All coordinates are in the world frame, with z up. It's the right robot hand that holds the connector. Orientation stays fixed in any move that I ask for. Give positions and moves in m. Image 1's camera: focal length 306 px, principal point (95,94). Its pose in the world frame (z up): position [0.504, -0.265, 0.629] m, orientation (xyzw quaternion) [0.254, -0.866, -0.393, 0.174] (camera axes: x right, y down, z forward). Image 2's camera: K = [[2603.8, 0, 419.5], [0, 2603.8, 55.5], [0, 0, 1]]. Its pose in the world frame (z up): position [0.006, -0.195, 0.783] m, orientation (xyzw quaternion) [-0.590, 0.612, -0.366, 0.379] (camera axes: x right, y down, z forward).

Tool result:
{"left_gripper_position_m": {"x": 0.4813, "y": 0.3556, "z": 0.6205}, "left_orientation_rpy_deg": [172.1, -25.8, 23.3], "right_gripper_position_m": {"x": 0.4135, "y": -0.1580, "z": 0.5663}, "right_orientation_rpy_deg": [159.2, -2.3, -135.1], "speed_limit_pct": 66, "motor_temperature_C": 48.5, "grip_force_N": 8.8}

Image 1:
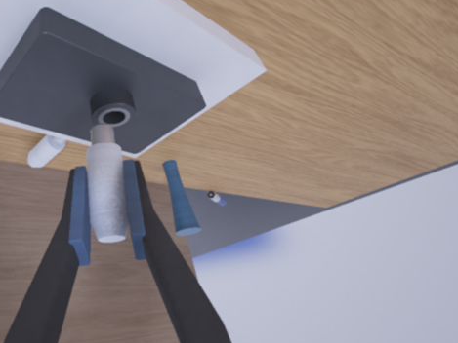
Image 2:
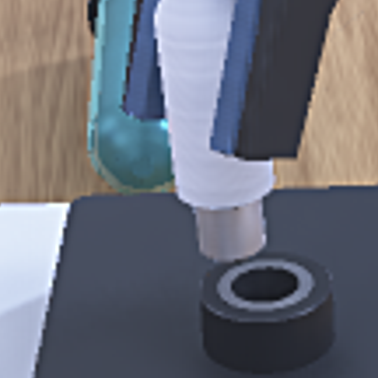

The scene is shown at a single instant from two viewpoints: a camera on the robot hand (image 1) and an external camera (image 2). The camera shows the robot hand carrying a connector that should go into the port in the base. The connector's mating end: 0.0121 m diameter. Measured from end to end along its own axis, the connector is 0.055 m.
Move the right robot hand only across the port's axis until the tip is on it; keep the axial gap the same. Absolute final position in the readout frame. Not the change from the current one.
{"x": 0.4087, "y": -0.1637, "z": 0.5663}
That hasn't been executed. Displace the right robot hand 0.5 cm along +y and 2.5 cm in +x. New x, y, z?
{"x": 0.4385, "y": -0.1530, "z": 0.5663}
